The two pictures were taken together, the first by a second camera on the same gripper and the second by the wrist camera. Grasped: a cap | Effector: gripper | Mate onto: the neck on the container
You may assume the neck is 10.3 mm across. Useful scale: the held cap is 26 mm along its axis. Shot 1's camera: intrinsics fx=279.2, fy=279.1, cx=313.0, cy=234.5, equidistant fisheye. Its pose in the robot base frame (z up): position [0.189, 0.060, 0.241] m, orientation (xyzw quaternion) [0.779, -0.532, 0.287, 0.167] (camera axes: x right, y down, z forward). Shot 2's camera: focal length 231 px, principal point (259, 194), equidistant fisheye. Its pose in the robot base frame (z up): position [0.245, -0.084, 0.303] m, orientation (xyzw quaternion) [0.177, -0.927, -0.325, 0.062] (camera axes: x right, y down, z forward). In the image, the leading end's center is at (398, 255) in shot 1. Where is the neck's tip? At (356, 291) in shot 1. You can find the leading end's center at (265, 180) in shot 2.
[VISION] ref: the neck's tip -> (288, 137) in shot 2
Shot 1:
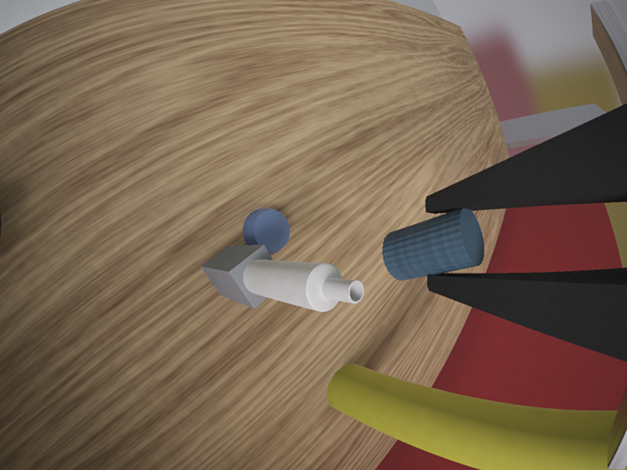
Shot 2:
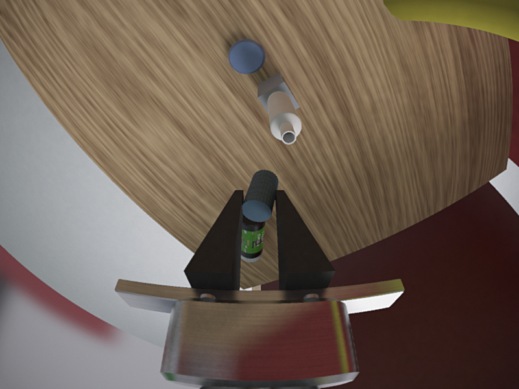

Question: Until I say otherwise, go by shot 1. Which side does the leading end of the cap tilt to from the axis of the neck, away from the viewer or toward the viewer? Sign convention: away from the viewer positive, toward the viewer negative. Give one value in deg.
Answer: 5
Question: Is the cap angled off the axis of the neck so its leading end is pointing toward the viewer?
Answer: No
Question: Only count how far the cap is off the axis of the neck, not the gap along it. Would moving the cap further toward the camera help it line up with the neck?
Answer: No
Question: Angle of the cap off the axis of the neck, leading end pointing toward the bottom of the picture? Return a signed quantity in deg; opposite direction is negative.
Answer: 11
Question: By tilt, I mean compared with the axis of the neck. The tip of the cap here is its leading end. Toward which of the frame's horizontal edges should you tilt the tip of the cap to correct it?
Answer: Toward the top edge
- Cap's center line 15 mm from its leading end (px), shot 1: (438, 245)
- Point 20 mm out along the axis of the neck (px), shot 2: (292, 151)
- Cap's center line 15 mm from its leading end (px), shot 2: (260, 197)
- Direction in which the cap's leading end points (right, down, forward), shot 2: [0.20, -0.65, 0.73]
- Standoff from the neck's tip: 31.3 mm
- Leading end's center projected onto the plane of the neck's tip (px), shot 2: (264, 155)
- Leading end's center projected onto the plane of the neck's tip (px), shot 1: (332, 255)
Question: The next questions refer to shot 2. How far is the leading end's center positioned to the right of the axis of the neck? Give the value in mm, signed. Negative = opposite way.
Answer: -18.5
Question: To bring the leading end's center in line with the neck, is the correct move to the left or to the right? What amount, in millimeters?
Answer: 18.5 mm right
